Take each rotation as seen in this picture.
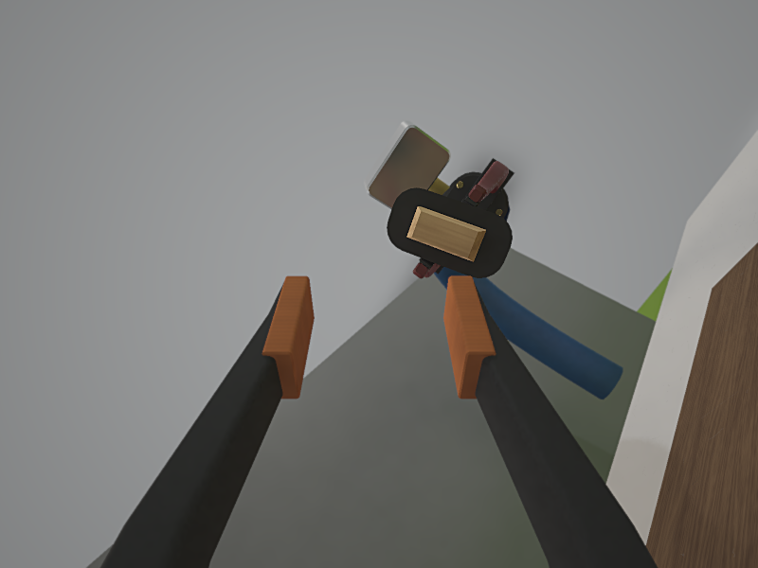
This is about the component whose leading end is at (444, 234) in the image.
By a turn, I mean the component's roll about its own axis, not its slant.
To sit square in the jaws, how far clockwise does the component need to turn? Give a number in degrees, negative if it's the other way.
+15.8

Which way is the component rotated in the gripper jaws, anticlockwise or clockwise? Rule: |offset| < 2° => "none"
anticlockwise
